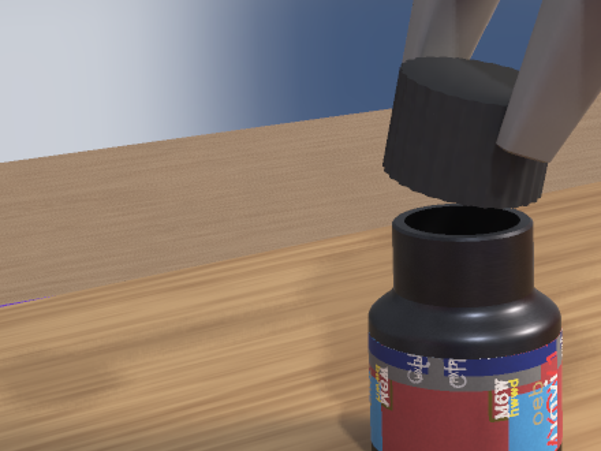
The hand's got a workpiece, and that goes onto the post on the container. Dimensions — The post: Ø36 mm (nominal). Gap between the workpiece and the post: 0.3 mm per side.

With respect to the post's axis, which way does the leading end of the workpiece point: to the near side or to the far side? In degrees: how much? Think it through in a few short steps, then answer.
If it were straight, the workpiece would be seen about 77° from end-on
It's seen about 72° from end-on
Its tail end leans 77 - 72 = 5° to the near side, so its leading end points to the far side
Answer: 5° to the far side
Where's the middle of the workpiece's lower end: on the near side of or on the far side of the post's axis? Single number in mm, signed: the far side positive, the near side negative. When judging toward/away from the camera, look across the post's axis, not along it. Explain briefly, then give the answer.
Leading end at [461, 178], post at [462, 219]
Gap along the axis ≈ 10.8 mm
Pushed straight on, it lands at [462, 220]
Its miss has a component of 0.2 px to the near side
Scale that way ≈ 1.01 px/mm
Offset = 0.2 / 1.01 = 0.2 mm
Answer: -0.2
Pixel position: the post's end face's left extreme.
[394, 220]
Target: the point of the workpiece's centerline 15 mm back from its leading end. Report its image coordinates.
[472, 122]
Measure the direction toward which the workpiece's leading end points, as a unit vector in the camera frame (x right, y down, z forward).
[-0.15, 0.95, 0.27]
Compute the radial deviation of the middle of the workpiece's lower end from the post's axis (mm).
0.2
